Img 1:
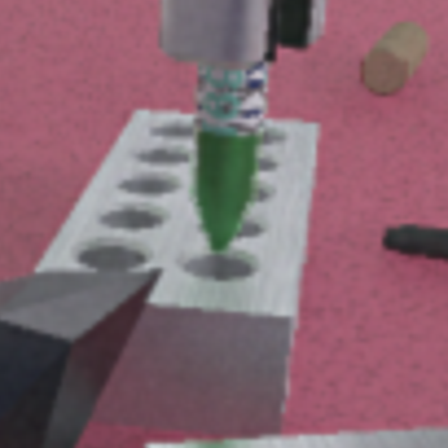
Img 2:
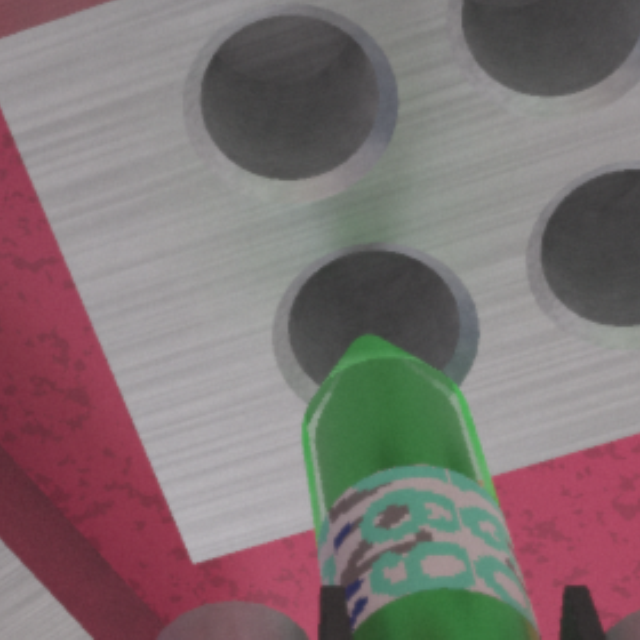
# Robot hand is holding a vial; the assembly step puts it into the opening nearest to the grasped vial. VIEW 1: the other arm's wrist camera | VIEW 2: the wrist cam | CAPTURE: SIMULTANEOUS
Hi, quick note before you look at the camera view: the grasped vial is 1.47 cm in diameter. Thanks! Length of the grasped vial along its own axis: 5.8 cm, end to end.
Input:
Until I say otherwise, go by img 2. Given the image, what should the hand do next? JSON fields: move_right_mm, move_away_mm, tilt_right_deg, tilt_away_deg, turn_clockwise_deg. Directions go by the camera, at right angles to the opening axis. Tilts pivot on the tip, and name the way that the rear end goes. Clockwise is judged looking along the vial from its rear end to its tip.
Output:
{"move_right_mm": 0.9, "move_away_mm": 0.0, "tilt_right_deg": -2, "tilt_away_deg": -1, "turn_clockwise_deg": 0}

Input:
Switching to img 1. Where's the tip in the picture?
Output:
x=218, y=252

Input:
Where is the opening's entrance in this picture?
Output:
x=218, y=262

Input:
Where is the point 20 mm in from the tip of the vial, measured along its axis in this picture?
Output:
x=225, y=166

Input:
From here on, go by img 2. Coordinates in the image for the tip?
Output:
x=368, y=352

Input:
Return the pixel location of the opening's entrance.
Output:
x=375, y=335

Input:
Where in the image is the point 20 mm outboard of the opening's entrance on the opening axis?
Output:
x=397, y=455

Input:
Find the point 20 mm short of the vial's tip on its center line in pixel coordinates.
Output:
x=397, y=478

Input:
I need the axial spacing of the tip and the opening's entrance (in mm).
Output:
2.9

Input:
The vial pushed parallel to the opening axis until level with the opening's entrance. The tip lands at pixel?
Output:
x=366, y=337

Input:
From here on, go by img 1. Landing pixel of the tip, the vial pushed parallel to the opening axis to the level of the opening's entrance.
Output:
x=217, y=264

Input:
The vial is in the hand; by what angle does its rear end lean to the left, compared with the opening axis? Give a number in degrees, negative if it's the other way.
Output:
-1.3
